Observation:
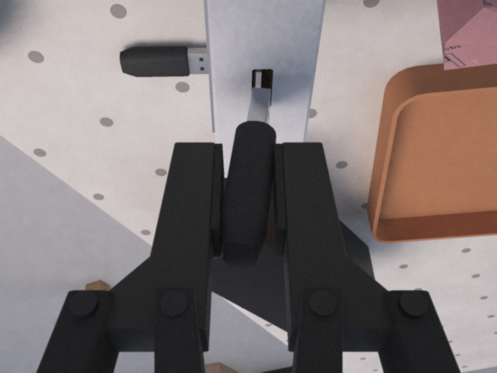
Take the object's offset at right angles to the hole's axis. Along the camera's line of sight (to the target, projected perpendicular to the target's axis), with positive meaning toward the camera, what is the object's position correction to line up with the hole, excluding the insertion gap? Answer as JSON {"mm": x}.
{"mm": 1}

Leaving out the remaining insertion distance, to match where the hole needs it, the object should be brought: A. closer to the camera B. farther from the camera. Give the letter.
A

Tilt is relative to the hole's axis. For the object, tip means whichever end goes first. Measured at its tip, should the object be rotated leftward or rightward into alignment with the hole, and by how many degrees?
Leftward, 8.3°

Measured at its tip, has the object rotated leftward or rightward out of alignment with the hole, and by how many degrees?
Rightward, 8.3°
